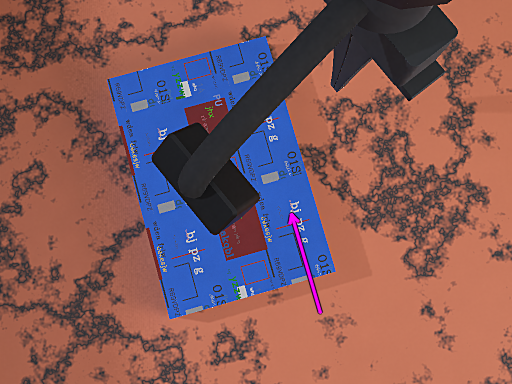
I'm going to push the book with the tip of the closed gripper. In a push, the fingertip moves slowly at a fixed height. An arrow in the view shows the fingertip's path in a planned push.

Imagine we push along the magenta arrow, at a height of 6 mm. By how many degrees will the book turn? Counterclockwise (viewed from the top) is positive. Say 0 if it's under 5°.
14
